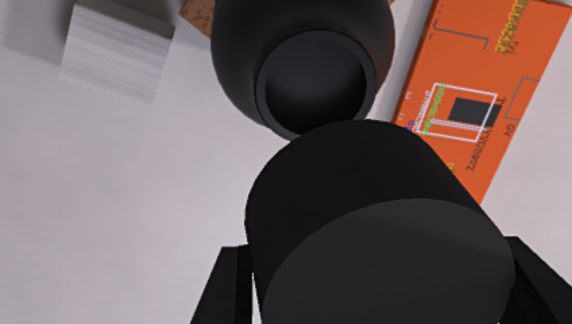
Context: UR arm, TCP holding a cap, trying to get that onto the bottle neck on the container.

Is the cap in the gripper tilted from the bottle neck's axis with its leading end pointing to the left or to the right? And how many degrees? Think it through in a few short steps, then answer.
Leading end at [346, 213]
30 mm back along its center line: [386, 300]
If it were straight, that would be at [371, 300]
The difference has a component of 14.0 px to the right
At about 5.27 px/mm, that's 14.0 / 5.27 = 2.7 mm
Its tail end leans asin(2.7 / 30) = 5° that way, so its leading end points to the left
Answer: Left, 5°
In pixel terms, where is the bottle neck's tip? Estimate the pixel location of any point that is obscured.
[315, 90]
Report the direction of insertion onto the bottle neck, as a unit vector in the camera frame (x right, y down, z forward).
[-0.03, -0.54, 0.84]
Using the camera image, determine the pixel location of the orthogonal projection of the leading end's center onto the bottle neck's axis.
[352, 210]
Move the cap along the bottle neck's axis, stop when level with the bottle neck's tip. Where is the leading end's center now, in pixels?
[312, 92]
